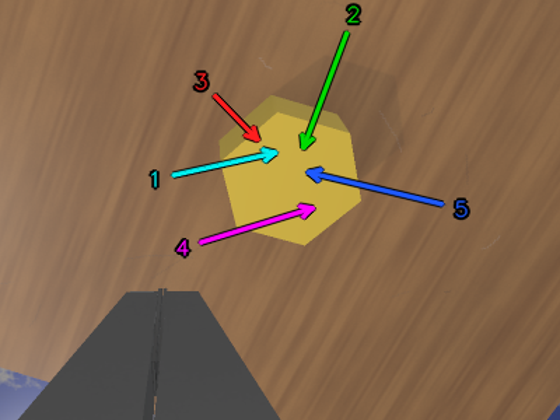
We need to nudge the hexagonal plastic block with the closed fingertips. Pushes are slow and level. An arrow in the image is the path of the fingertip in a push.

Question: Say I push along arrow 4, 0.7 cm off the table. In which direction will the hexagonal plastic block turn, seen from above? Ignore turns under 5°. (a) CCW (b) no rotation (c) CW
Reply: a
